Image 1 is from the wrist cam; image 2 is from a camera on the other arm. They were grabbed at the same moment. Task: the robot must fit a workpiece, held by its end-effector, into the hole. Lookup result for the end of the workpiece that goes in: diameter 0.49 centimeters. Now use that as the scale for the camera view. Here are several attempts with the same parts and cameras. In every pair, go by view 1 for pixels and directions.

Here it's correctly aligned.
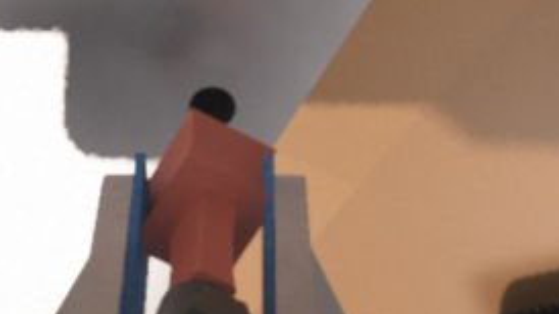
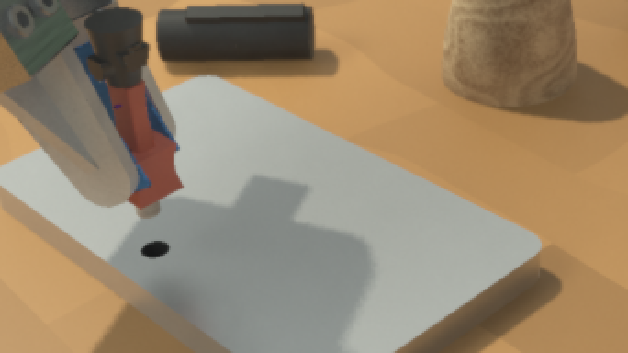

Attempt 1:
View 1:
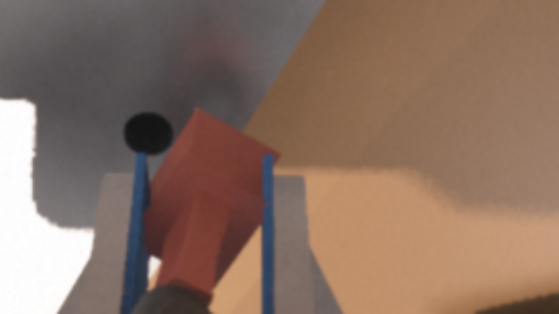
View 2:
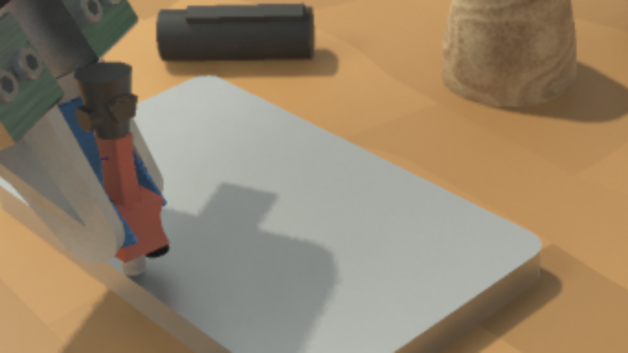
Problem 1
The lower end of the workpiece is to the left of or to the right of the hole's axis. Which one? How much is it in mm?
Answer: 8.4 mm right
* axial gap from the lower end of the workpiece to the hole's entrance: 1.0 mm

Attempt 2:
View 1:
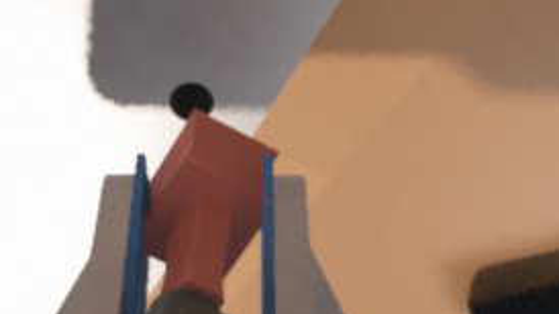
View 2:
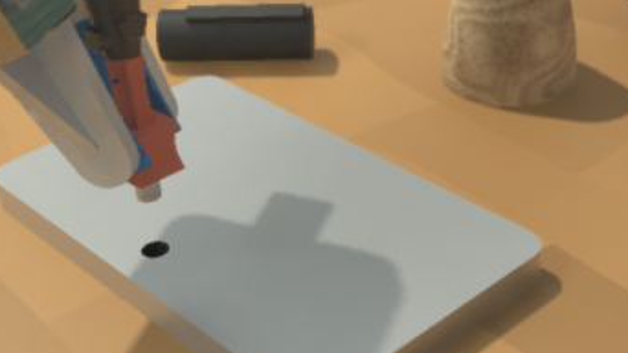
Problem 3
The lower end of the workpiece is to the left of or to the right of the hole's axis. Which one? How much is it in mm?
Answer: 3.4 mm right
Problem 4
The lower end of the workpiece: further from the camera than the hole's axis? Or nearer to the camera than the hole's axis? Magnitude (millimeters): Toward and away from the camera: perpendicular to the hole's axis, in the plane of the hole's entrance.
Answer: 3.3 mm nearer
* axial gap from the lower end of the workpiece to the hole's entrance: 15.8 mm

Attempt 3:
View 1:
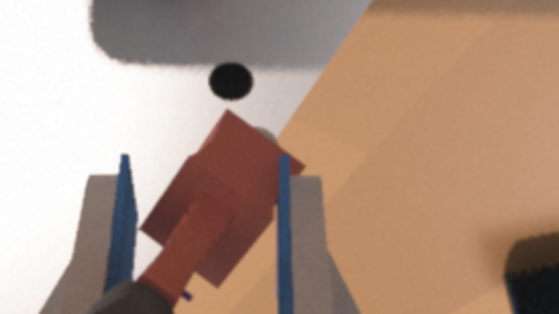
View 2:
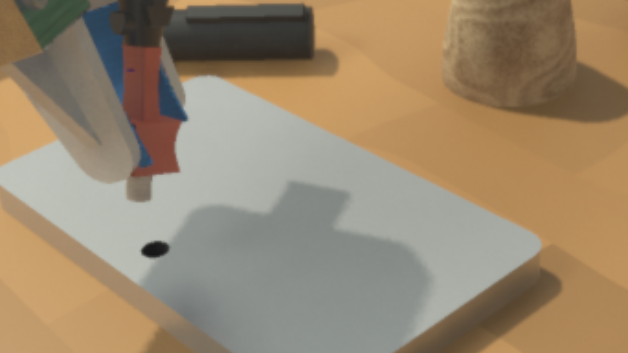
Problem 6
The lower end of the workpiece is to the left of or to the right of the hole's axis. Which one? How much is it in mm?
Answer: 3.7 mm right
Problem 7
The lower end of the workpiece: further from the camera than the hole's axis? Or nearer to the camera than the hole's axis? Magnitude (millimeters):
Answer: 0.6 mm nearer
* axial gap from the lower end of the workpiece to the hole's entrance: 14.9 mm

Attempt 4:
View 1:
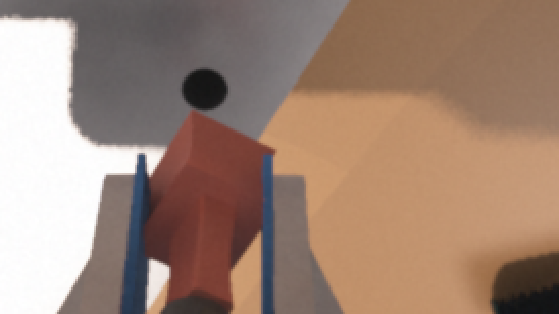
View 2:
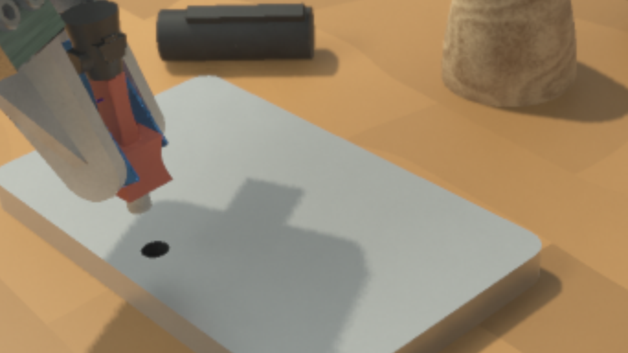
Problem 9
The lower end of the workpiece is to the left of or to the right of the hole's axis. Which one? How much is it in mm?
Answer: 1.2 mm right
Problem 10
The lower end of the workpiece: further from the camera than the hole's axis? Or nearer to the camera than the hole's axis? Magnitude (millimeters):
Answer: 1.0 mm further
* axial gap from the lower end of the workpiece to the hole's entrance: 10.8 mm

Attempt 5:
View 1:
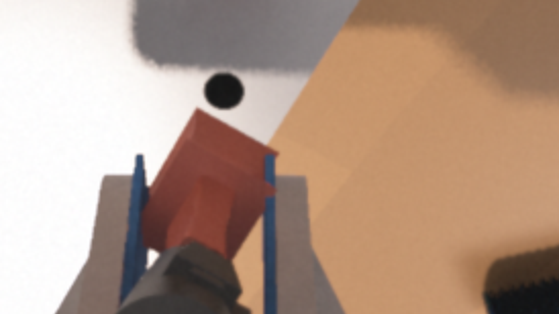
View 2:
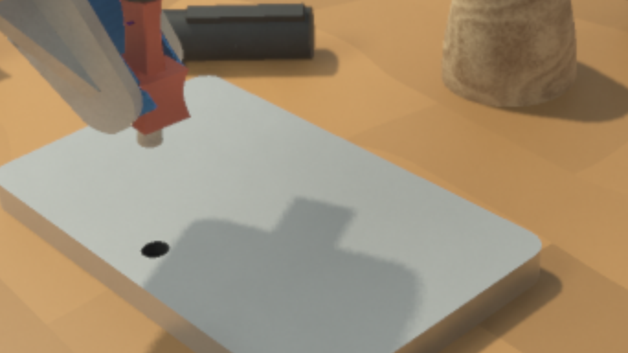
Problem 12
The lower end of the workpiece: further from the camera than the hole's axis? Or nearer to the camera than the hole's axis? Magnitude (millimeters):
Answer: 3.2 mm nearer
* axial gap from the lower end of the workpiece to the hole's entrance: 26.1 mm
